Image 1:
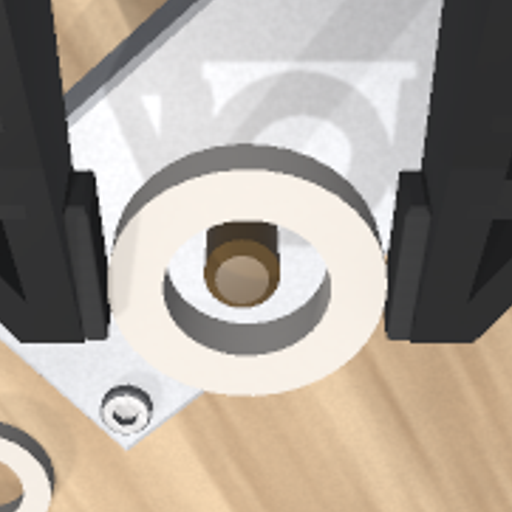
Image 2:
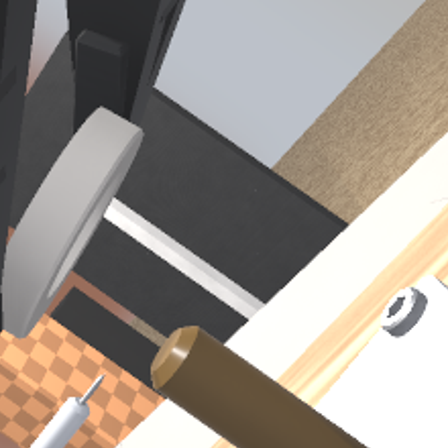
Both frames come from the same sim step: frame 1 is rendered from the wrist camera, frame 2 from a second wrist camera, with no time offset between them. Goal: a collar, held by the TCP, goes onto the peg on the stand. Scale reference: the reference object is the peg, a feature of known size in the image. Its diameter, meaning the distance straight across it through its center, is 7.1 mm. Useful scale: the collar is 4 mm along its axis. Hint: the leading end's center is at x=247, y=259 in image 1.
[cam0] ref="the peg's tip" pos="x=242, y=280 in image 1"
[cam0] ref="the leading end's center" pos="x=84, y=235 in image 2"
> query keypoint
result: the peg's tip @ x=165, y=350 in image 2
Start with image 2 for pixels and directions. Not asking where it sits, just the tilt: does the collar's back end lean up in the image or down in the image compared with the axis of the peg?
down

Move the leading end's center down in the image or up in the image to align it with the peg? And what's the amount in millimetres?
down, 4.2 mm

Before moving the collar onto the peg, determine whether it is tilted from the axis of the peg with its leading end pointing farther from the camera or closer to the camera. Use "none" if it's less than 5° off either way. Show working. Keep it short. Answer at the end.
If it were straight, the collar would be seen about 86° from end-on
It's seen about 94° from end-on
Its back end leans 94 - 86 = 8° farther from the camera, so its leading end points closer to the camera
Final answer: closer

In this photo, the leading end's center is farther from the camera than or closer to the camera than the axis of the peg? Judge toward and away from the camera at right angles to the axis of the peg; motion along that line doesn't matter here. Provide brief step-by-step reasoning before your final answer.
Image 2: leading end at x=84, y=235, peg at x=165, y=350
Image 1: leading end at x=247, y=259, peg at x=242, y=280
Let g be the gap along the axis, d the offset away from image 2's camera, and s the offset downward in image 2
s ≈ -4.2 mm
In image 2 it looks 11.1 mm out along the axis: 0.98 g + 0.2 d = 11.1
In image 1 it looks -1.6 mm out along the axis: 0.45 g + 0.75 d + 0.48 s = -1.6
Solving: g = 12.8 mm, d = -7.1 mm
Final answer: closer
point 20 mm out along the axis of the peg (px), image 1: x=241, y=399
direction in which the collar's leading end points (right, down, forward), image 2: [0.86, 0.50, -0.14]
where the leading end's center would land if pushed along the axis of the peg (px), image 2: x=205, y=321
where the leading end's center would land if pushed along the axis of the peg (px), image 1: x=247, y=197
